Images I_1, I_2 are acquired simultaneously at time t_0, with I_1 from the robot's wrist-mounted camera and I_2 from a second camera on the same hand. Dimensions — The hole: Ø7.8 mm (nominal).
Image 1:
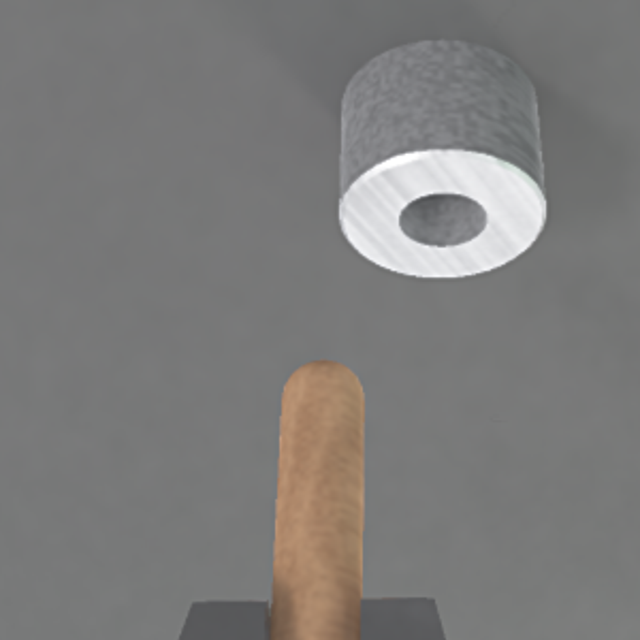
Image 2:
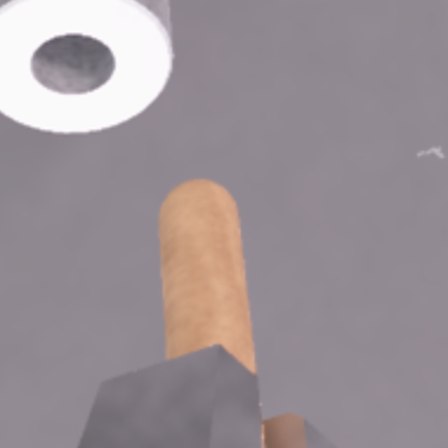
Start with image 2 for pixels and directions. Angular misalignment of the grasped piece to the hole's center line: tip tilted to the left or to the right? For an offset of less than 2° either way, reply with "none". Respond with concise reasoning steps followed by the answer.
Tip at [196, 190]
10 mm back along its center line: [204, 279]
If it were straight, that would be at [204, 279]
The difference has a component of 0.0 px to the left
At about 12.04 px/mm, that's 0.0 / 12.04 = 0.0 mm
Its back end leans asin(0.0 / 10) = 0° that way
So: none
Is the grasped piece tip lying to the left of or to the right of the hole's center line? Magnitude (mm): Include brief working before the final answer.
Tip at [196, 190], hole at [73, 64]
Gap along the axis ≈ 11.1 mm
Pushed straight in, it lands at [188, 102]
Its miss has a component of 113.7 px to the right
Scale that way ≈ 10.88 px/mm
Offset = 113.7 / 10.88 = 10.5 mm
So: 10.5 mm right
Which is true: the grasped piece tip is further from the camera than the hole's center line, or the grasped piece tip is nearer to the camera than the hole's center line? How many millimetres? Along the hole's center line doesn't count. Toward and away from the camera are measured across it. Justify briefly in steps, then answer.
Image 2: tip at [196, 190], hole at [73, 64]
Image 1: tip at [324, 366], hole at [443, 220]
Let g be the gap along the axis, d the offset away from image 2's camera, and s the offset to the right in image 2
s ≈ 10.4 mm
In image 2 it looks 11.2 mm out along the axis: 0.68 g + 0.73 d - 0.04 s = 11.2
In image 1 it looks 12.1 mm out along the axis: 0.79 g - 0.35 d + 0.5 s = 12.1
Solving: g = 11.2 mm, d = 5.5 mm
So: 5.5 mm further
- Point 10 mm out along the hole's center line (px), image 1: [446, 316]
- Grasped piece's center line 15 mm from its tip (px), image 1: [319, 529]
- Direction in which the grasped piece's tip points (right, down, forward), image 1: [-0.03, -0.78, 0.62]
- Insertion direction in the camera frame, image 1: [-0.03, -0.78, 0.62]
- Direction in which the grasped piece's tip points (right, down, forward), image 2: [-0.15, -0.64, 0.76]
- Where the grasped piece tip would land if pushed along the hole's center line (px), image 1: [327, 260]
